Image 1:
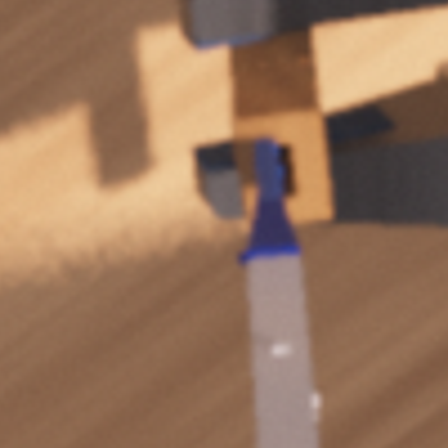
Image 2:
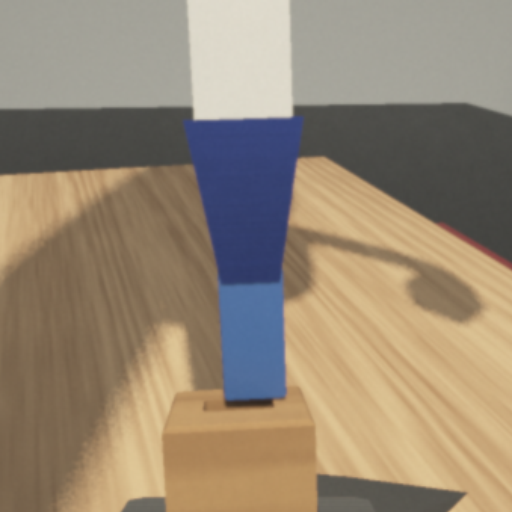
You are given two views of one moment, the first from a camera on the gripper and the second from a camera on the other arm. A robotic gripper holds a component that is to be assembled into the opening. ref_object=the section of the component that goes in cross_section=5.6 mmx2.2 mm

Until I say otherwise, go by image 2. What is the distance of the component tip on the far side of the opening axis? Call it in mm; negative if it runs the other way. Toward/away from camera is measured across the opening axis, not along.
+1.3

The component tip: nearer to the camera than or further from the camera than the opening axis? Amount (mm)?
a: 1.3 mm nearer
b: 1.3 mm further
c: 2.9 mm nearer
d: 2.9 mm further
b

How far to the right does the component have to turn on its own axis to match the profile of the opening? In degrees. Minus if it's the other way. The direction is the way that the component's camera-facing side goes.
+2

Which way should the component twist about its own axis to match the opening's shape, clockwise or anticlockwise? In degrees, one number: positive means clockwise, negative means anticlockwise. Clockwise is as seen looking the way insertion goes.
-2

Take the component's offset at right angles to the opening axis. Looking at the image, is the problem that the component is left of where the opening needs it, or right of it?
It's right of it.

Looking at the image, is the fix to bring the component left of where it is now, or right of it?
The fix is to bring it left.

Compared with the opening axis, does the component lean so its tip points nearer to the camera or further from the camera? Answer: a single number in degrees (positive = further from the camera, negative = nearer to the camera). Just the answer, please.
+1
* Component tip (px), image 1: x=267, y=161
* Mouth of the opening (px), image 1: x=281, y=172
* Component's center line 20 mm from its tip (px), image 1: x=275, y=269
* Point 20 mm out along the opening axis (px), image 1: x=287, y=279
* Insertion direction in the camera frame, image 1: [-0.05, -0.68, 0.74]
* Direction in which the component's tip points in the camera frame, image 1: [-0.07, -0.68, 0.73]
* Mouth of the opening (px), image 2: x=238, y=404
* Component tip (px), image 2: x=255, y=394
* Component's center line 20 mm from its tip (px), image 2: x=245, y=171
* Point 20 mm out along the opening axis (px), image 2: x=230, y=174
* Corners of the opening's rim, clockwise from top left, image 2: x=204, y=400, x=272, y=396, x=274, y=408, x=202, y=412
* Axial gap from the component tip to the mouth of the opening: 0.4 mm
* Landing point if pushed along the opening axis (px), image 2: x=255, y=398
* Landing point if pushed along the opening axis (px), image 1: x=267, y=159
